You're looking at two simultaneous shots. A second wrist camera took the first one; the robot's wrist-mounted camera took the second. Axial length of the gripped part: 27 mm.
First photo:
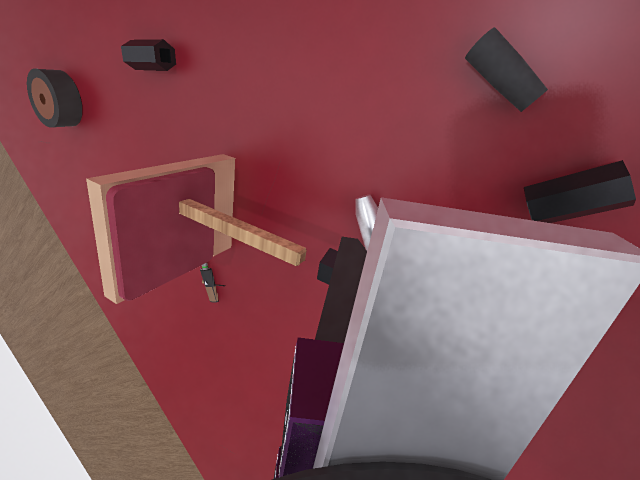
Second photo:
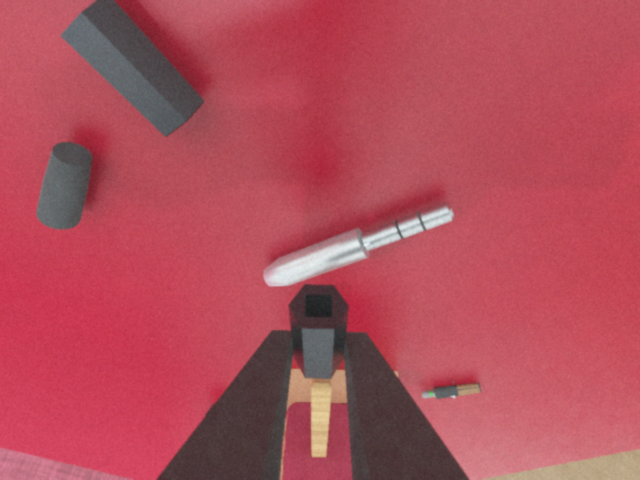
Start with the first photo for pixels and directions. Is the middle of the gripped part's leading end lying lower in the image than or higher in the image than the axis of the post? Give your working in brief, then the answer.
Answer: Leading end at (326, 264), post at (302, 257)
Gap along the axis ≈ 10.4 mm
Pushed straight on, it lands at (304, 254)
Its miss has a component of 3.3 px up in the image
Scale that way ≈ 2.47 px/mm
Offset = 3.3 / 2.47 = 1.3 mm
So: Higher
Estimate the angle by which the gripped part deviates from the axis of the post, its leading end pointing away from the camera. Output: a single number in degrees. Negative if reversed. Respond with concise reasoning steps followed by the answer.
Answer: Leading end at (326, 264)
10 mm back along its center line: (348, 274)
If it were straight, that would be at (349, 274)
The difference has a component of 0.3 px towards the camera
At about 0.72 px/mm, that's 0.3 / 0.72 = 0.4 mm
Its tail end leans asin(0.4 / 10) = 2° that way, so its leading end points away from the camera
So: 2
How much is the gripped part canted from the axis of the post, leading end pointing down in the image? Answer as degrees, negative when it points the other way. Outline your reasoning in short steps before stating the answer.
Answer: Leading end at (326, 264)
10 mm back along its center line: (348, 274)
If it were straight, that would be at (349, 274)
The difference has a component of 0.3 px down in the image
At about 2.61 px/mm, that's 0.3 / 2.61 = 0.1 mm
Its tail end leans asin(0.1 / 10) = 1° that way, so its leading end points up in the image
So: -1
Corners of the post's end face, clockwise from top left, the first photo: (300, 254), (307, 249), (305, 260), (298, 265)
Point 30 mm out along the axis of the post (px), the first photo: (370, 287)
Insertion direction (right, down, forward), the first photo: [-0.86, -0.35, 0.38]
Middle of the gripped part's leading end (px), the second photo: (318, 357)
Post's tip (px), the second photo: (321, 376)
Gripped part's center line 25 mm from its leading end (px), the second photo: (318, 311)
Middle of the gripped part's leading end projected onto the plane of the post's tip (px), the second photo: (318, 374)
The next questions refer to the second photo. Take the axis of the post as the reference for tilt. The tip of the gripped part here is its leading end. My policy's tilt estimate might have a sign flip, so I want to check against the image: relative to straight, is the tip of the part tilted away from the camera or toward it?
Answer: The tip is tilted away from the camera.
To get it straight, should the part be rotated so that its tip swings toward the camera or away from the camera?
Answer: Toward the camera
